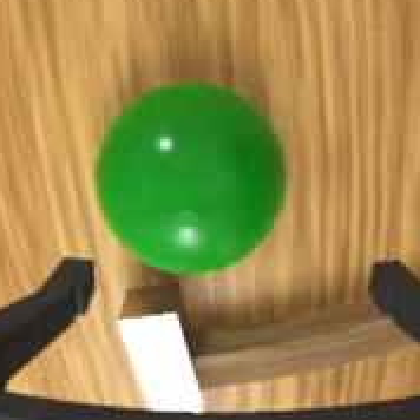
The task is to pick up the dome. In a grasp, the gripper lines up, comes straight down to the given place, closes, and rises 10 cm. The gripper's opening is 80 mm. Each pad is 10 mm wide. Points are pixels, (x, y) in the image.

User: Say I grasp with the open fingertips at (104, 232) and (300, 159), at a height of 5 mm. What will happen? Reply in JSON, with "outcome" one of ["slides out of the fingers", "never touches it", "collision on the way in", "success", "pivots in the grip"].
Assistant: {"outcome": "success"}
